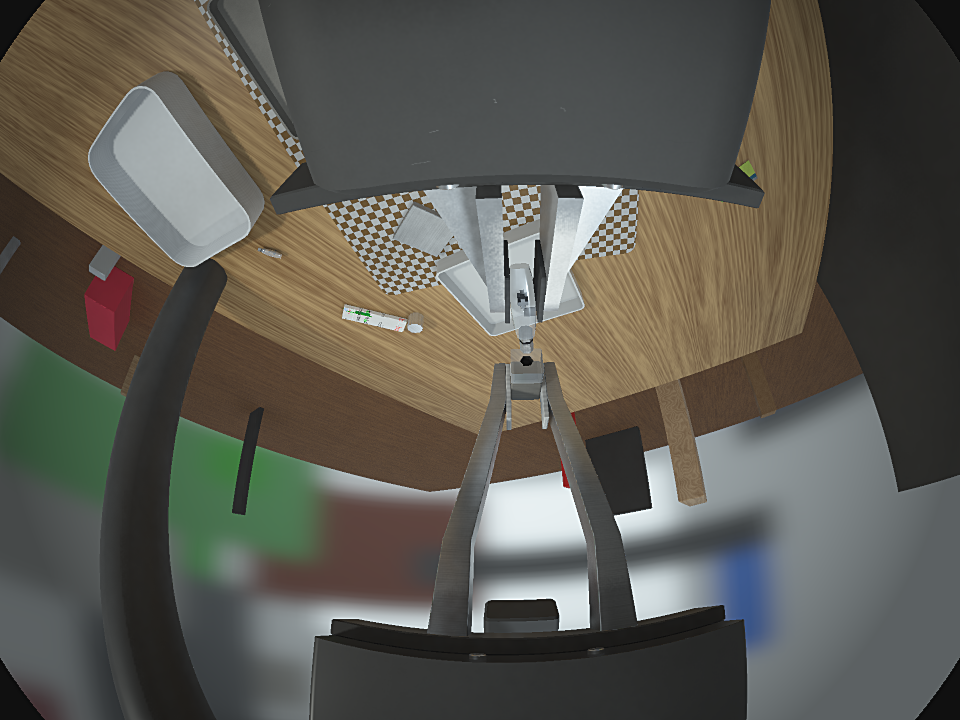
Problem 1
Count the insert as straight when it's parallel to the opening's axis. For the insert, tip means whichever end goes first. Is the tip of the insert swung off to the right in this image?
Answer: Yes.
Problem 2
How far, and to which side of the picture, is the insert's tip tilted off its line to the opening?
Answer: 7° to the right
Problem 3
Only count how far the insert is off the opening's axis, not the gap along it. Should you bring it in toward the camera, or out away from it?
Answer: Out away from it
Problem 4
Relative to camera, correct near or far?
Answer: Far
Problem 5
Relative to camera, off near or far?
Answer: Near
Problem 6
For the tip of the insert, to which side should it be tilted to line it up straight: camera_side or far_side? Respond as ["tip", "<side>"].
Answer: ["tip", "far_side"]
